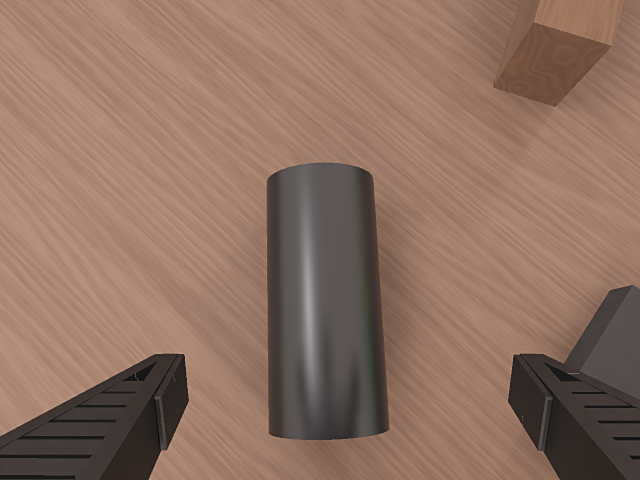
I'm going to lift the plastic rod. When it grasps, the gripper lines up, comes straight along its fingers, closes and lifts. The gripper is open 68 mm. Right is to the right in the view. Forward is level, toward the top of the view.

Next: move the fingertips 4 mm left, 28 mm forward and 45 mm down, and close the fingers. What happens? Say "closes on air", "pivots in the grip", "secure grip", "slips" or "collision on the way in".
secure grip

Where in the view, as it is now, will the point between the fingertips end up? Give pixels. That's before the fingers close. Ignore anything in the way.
(327, 279)

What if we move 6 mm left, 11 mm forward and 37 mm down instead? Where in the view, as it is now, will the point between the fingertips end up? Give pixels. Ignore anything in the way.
(321, 333)
